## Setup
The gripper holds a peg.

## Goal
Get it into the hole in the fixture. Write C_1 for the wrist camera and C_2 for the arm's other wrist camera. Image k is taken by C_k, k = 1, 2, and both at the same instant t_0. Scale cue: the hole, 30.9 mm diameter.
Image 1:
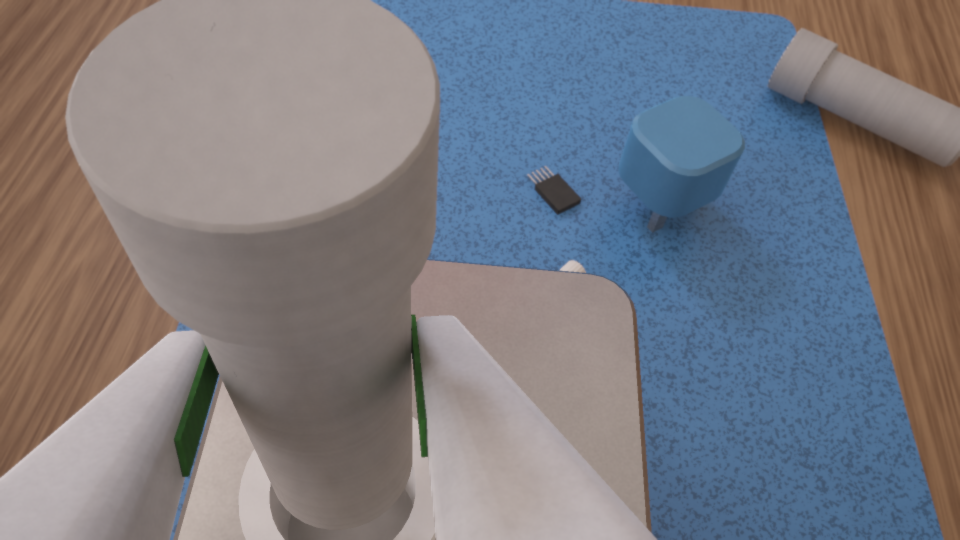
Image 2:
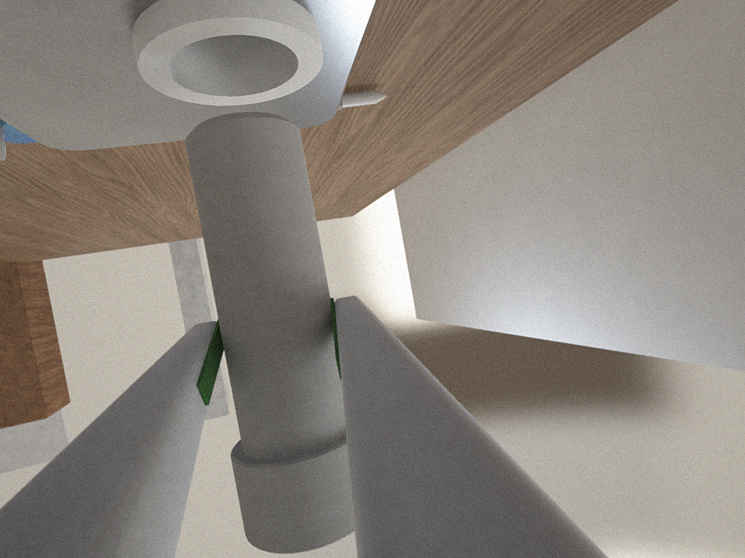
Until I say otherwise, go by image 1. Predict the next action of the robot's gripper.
It's lined up and straight, so slide it straight in.
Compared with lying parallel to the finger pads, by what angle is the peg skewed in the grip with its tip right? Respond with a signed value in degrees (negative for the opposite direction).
0
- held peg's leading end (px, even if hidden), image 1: [342, 461]
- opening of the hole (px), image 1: [343, 487]
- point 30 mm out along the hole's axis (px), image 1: [330, 432]
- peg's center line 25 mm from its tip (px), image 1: [330, 409]
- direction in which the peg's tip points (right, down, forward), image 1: [-0.07, 0.57, 0.82]
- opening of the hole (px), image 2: [236, 69]
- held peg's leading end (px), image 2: [243, 130]
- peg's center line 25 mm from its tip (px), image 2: [261, 230]
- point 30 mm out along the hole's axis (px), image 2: [258, 190]
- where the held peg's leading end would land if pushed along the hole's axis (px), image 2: [232, 70]
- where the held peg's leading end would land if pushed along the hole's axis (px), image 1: [348, 487]
